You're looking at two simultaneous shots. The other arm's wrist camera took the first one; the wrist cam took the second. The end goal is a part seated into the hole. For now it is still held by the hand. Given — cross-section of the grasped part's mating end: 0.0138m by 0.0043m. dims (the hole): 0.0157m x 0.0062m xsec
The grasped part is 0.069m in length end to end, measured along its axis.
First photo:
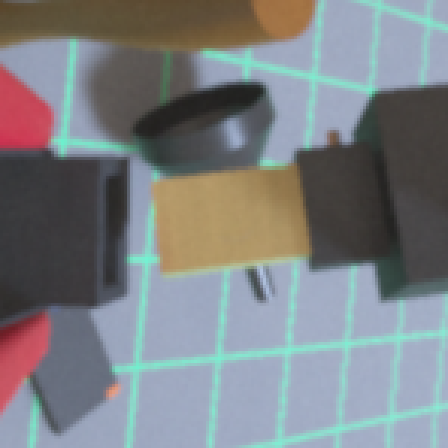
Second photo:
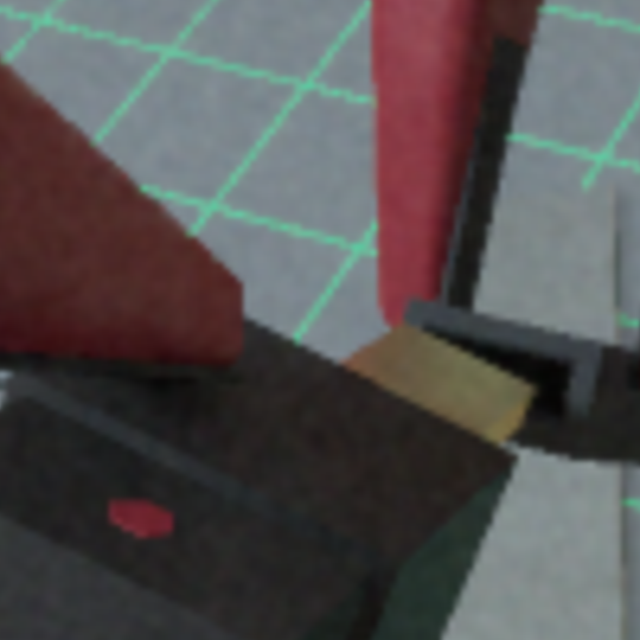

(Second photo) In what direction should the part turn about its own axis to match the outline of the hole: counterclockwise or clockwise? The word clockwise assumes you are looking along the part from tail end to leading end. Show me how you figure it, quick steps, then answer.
Across its leading end, its midline runs from (400, 342) to (525, 405)
Matched to the hole, that would run from (396, 359) to (530, 388)
So it's rolled about 15° clockwise
Answer: Counterclockwise
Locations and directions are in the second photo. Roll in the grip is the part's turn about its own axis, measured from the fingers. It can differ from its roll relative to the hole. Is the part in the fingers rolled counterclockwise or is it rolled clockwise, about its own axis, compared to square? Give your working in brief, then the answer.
Across its leading end, its midline runs from (400, 342) to (525, 405)
Square in the fingers, that would run from (396, 373) to (530, 375)
So it's rolled about 27° clockwise
Answer: Clockwise
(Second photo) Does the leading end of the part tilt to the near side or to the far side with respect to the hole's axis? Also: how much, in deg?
7° to the far side
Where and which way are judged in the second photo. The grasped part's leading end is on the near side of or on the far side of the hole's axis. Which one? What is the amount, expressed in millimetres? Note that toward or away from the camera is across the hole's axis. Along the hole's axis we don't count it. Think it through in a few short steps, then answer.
The second photo: leading end at (463, 374), hole at (491, 377)
The first photo: leading end at (156, 230), hole at (114, 229)
Let g be the gap along the axis, d the offset away from the second photo's camera, and s the offset downward in the second photo
s ≈ 0.2 mm
In the second photo it looks 2.6 mm out along the axis: 0.42 g + 0.91 d = 2.6
In the first photo it looks 5.9 mm out along the axis: 0.92 g + 0.06 d + 0.38 s = 5.9
Solving: g = 6.3 mm, d = -0.1 mm
Answer: 0.1 mm to the near side
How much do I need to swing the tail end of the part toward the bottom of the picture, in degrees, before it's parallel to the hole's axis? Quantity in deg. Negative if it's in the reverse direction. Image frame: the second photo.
-19
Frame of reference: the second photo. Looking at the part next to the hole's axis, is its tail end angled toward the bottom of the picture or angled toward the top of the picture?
Down
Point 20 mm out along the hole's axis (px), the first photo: (248, 234)
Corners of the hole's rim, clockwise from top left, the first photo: (106, 175), (123, 175), (121, 280), (104, 286)
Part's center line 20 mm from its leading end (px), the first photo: (293, 212)
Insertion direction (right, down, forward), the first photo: [-0.98, -0.02, 0.17]
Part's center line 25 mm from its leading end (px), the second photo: (352, 456)
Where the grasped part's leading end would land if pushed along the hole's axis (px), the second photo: (491, 379)
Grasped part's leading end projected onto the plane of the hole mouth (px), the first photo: (114, 228)
